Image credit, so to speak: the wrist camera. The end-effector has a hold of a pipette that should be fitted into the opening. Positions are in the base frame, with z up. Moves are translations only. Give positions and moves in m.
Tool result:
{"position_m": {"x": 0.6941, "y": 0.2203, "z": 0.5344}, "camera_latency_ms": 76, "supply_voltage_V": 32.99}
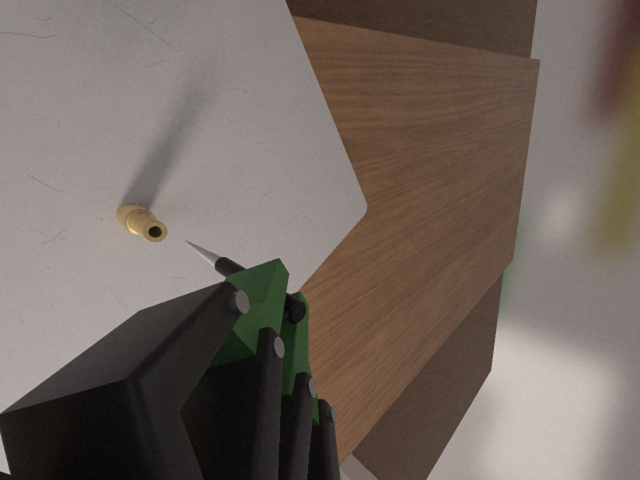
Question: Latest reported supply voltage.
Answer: 32.99 V

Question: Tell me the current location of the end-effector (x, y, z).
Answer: {"x": 0.6941, "y": 0.2203, "z": 0.5344}

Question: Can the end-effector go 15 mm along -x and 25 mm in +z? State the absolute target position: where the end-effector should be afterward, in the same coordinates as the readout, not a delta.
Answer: {"x": 0.6791, "y": 0.2203, "z": 0.5594}
